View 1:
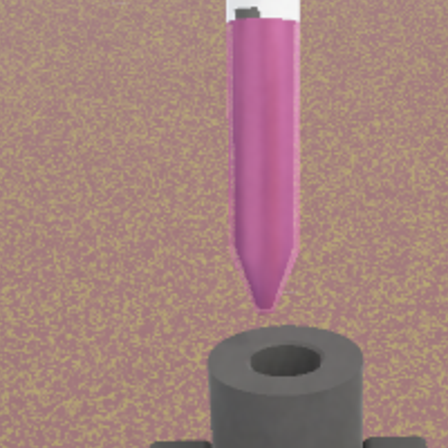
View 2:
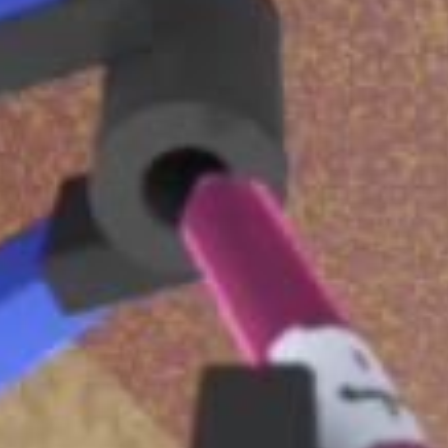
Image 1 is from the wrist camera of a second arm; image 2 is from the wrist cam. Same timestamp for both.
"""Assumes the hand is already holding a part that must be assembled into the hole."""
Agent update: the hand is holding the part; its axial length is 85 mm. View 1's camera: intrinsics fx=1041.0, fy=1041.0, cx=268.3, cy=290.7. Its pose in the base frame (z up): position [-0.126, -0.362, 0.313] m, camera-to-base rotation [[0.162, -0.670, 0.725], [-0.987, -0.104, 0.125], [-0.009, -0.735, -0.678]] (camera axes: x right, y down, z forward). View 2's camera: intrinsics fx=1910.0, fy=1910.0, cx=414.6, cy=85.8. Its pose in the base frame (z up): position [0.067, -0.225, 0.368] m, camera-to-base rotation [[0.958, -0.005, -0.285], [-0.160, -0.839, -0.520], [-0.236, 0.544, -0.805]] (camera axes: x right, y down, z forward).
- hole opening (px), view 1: [285, 358]
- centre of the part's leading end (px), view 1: [264, 313]
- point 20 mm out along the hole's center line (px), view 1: [282, 229]
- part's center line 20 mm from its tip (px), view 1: [263, 177]
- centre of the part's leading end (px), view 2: [208, 184]
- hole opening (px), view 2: [188, 189]
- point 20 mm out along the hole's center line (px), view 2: [184, 283]
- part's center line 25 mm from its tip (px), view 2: [267, 285]
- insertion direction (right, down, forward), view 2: [-0.08, -0.45, 0.89]
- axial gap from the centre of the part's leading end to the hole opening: 5.7 mm
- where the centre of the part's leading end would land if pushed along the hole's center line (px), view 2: [209, 159]
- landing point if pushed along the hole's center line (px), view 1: [265, 347]
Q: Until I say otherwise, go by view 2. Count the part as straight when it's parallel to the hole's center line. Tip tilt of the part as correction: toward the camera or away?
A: As correction, the tip should be tilted 5° toward the camera.
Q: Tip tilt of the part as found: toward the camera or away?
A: As found, the tip is tilted 5° away from the camera.
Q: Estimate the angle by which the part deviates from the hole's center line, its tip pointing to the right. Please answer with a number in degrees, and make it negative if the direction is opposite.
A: -14
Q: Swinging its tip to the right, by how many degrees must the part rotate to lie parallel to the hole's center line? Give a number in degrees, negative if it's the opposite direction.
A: 14
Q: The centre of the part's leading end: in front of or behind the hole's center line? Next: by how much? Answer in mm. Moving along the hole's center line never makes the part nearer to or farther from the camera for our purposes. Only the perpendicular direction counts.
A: 4.1 mm in front
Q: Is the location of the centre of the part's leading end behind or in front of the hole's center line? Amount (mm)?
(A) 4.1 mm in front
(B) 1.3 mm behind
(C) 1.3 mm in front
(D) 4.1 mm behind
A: A
